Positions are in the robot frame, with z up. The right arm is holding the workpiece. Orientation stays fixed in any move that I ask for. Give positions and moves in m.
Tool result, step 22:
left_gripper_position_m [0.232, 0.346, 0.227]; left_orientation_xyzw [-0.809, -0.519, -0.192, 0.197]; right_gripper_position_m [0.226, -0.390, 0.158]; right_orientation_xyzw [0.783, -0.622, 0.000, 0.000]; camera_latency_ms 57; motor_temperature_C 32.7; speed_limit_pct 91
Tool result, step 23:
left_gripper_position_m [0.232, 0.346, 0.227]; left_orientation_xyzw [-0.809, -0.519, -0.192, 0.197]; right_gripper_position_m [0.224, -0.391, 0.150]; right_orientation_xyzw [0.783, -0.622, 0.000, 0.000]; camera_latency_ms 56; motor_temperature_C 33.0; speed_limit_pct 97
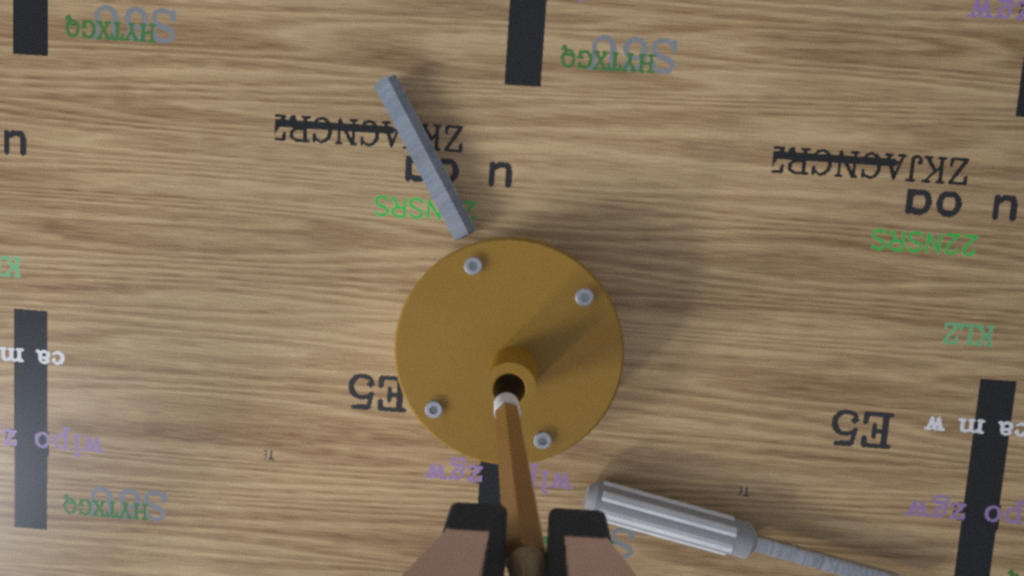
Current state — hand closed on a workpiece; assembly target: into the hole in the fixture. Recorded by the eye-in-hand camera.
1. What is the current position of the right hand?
[0.224, -0.391, 0.150]
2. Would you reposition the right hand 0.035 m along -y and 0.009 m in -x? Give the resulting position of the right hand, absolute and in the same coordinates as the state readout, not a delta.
[0.215, -0.426, 0.150]
